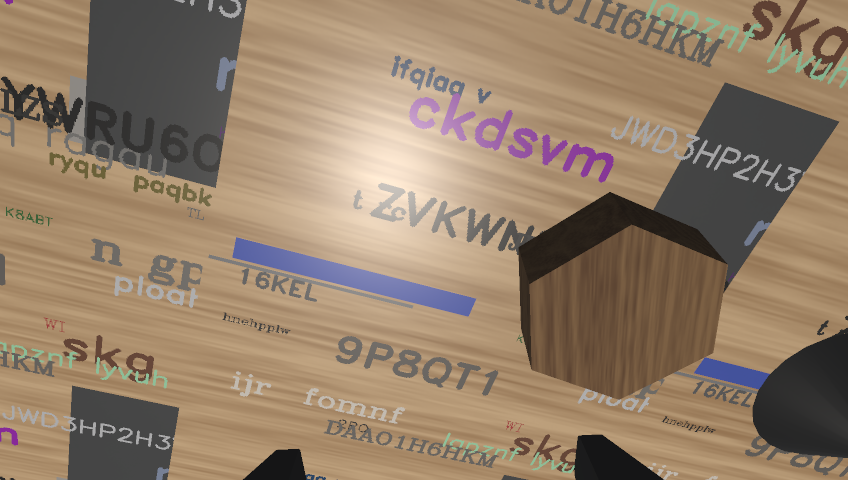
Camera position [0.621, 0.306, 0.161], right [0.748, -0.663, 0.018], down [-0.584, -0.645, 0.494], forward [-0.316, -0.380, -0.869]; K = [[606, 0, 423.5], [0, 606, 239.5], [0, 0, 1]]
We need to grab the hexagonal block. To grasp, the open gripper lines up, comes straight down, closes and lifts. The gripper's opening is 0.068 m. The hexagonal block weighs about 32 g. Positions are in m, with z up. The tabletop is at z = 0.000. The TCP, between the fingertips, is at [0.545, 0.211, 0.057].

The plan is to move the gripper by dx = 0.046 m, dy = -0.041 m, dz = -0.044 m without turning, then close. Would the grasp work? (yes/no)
yes

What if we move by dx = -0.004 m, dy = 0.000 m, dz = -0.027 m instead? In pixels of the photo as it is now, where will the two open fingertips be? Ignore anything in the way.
[308, 396] and [542, 385]

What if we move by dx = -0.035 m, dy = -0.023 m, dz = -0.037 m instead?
[300, 458] and [502, 448]

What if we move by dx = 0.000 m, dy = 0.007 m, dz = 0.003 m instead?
[281, 462] and [563, 449]

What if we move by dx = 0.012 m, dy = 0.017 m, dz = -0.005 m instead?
[290, 391] and [572, 377]
